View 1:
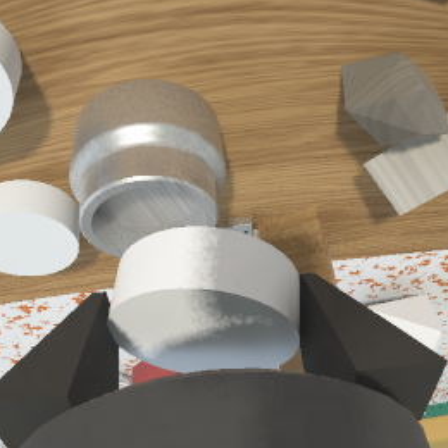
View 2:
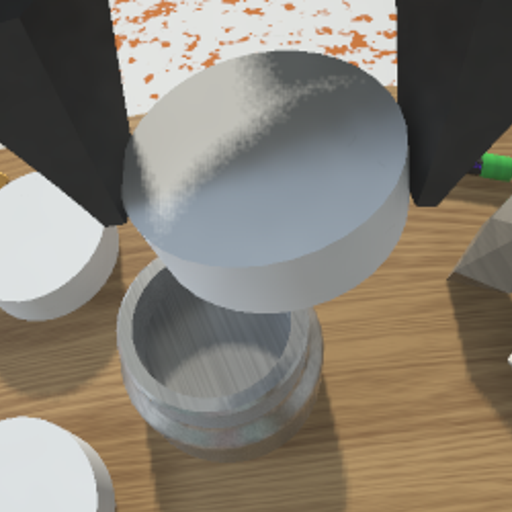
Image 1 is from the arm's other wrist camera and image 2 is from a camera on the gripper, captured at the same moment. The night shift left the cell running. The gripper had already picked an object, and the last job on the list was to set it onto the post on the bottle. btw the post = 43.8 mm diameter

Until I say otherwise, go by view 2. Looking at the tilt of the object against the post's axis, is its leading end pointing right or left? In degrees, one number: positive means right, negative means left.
9.3

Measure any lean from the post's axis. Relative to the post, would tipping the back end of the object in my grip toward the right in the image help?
Yes
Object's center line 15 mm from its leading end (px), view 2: (258, 148)
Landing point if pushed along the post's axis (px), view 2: (281, 270)
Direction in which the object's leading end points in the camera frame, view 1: [0.11, -0.88, 0.45]

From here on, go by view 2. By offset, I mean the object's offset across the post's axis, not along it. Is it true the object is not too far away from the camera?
No

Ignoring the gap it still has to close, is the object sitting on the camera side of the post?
No
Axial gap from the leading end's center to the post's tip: 29.4 mm
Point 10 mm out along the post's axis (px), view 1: (149, 251)
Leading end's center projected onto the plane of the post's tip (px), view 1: (199, 196)
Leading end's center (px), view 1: (208, 283)
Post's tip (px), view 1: (149, 224)
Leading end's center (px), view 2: (277, 199)
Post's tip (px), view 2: (210, 320)

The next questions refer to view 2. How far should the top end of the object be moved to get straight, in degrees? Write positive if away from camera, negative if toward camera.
-4.2°

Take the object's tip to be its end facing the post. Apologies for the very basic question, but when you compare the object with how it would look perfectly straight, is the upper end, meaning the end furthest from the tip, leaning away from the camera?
Yes
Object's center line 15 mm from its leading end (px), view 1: (203, 334)
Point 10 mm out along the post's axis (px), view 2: (203, 302)

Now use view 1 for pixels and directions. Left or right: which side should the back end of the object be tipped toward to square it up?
Right

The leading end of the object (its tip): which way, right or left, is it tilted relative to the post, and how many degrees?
Right, 9.9°
